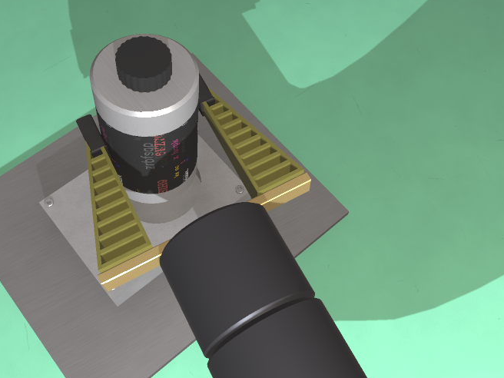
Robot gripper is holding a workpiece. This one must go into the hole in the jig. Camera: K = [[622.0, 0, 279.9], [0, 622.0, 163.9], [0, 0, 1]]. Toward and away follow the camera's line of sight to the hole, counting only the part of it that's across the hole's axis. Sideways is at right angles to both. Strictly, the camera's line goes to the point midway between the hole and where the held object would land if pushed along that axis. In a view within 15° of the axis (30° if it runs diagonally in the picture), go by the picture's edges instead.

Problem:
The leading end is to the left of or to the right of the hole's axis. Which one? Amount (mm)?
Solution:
right, 0.1 mm
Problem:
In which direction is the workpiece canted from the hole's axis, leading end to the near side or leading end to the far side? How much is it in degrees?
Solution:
near side, 1°
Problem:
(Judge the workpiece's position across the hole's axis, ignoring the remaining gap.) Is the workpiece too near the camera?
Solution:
Yes
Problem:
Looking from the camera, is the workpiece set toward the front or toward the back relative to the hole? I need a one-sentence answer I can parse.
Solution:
It is set toward the front.
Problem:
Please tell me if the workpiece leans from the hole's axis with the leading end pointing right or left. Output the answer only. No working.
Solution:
left
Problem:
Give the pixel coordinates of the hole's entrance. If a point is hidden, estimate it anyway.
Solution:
(159, 185)
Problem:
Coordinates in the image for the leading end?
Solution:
(153, 166)
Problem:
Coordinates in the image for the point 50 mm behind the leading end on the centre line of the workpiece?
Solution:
(149, 125)
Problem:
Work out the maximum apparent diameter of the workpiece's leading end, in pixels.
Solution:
82 px
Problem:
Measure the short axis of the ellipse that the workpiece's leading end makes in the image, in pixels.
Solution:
68 px
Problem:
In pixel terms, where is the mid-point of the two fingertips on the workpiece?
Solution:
(139, 100)
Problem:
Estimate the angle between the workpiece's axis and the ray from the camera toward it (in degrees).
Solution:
31°
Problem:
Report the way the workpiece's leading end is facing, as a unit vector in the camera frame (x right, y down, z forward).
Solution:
[-0.13, 0.52, 0.84]
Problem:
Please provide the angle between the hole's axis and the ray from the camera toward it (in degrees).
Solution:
28°
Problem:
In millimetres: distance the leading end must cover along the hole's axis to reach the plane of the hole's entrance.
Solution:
31.7 mm
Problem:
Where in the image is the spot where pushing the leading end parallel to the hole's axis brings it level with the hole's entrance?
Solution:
(160, 186)
